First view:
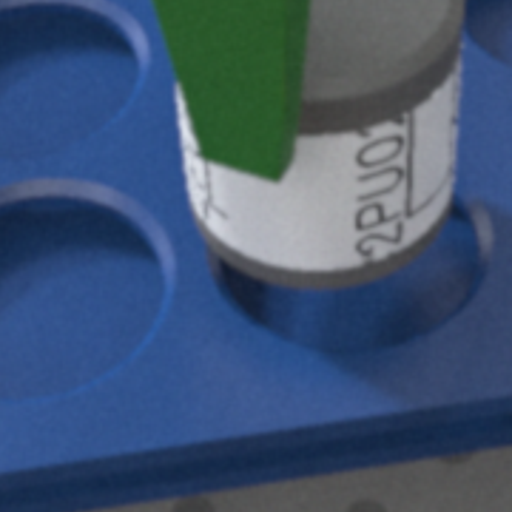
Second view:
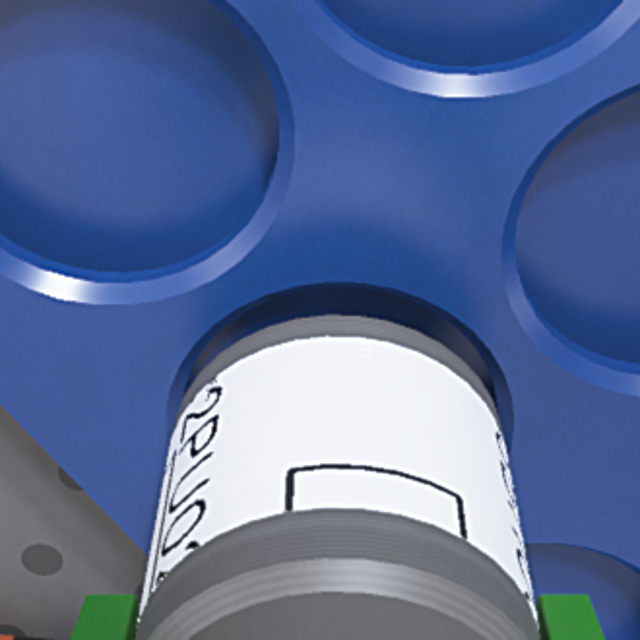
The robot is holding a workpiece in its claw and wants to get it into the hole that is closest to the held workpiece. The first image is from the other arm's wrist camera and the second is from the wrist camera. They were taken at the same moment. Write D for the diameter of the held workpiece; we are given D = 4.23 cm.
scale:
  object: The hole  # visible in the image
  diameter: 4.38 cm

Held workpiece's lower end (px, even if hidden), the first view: (321, 196)
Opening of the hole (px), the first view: (349, 238)
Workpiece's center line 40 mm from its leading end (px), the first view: (316, 9)
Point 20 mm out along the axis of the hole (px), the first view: (348, 154)
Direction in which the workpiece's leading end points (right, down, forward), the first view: [-0.05, 0.55, 0.83]
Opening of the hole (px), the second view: (339, 430)
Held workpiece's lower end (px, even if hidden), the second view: (337, 443)
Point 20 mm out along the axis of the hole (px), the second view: (340, 534)
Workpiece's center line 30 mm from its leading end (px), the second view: (337, 624)
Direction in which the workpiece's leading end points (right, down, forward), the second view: [0.00, -0.46, 0.89]
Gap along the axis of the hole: 8.5 mm
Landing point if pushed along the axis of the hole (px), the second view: (337, 402)
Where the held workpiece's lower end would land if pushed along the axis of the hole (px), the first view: (322, 231)
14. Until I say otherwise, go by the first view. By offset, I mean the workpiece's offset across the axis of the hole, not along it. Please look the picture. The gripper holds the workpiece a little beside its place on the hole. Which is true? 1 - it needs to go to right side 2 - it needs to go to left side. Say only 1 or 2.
1
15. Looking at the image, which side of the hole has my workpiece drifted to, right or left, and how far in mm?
Left, 4.3 mm
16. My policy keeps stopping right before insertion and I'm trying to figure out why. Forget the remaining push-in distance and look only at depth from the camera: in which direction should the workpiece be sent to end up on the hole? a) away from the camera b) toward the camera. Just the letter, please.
b
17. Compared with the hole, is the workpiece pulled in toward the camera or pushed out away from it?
Pushed out
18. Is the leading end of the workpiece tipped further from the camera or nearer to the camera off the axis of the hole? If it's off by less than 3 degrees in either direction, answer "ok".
ok
